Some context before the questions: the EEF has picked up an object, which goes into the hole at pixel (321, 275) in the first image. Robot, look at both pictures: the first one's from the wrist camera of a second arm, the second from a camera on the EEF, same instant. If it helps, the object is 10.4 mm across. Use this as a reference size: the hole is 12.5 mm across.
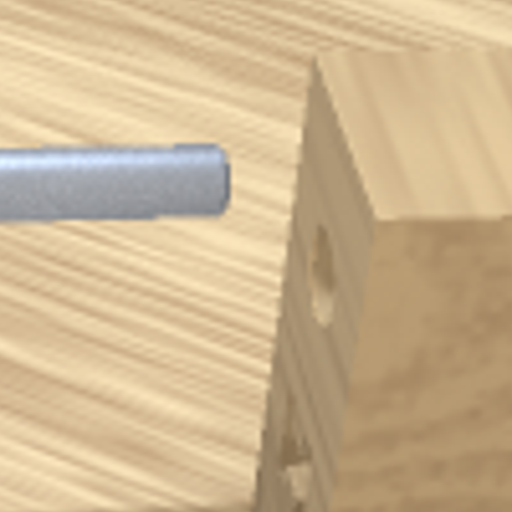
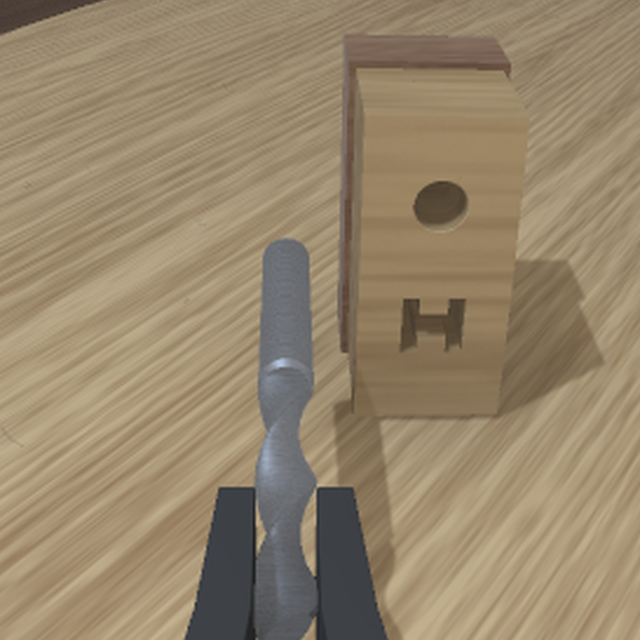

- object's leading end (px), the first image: (224, 180)
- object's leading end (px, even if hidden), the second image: (286, 256)

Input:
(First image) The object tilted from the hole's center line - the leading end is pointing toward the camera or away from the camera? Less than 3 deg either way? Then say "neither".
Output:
neither
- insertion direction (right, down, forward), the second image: [0.00, -0.47, 0.88]

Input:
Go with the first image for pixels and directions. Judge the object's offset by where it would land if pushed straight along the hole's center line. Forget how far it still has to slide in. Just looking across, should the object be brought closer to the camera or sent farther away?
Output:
closer

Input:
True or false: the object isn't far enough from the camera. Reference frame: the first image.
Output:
False
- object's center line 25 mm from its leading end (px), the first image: (48, 184)

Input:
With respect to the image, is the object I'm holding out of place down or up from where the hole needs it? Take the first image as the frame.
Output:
up
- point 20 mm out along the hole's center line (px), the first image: (166, 279)
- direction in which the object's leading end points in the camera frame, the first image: [0.99, -0.02, 0.16]
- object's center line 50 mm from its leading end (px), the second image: (286, 384)
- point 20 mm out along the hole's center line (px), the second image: (453, 248)
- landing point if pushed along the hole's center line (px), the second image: (286, 245)
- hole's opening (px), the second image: (441, 207)
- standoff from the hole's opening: 0.006 m
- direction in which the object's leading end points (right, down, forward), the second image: [0.00, -0.47, 0.88]
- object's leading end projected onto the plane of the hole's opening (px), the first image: (263, 179)

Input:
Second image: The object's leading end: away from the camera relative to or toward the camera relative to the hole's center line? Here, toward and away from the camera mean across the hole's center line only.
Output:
away

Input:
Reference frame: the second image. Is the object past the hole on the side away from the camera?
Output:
Yes

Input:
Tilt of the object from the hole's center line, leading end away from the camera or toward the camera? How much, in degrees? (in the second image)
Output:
0 deg

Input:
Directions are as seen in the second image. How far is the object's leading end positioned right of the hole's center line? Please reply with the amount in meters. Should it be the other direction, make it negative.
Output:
-0.036
